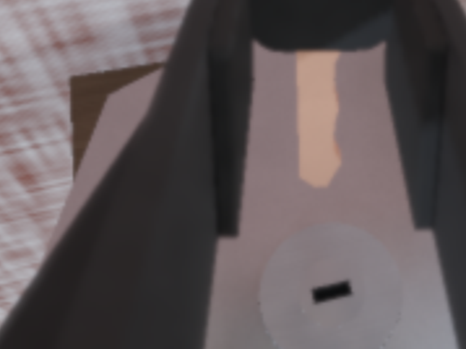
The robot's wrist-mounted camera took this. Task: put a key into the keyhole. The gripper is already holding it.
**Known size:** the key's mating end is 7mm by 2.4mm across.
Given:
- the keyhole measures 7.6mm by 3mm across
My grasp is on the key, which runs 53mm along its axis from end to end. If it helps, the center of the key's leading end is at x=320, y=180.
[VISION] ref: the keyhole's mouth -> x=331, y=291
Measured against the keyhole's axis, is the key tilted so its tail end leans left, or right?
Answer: Left

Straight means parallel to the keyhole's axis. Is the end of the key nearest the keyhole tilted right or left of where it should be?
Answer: right

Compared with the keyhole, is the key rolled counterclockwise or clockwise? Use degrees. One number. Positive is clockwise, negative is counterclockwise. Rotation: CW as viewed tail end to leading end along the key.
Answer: +11

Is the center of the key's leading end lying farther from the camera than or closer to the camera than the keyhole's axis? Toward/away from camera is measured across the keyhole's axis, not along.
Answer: Farther

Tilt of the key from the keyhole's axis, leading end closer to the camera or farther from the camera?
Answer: Closer
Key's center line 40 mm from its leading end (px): x=321, y=12
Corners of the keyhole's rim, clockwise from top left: x=310, y=288, x=349, y=279, x=352, y=295, x=314, y=304
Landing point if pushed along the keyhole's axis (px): x=315, y=243
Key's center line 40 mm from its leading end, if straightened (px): x=332, y=50
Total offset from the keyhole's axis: 10.1 mm
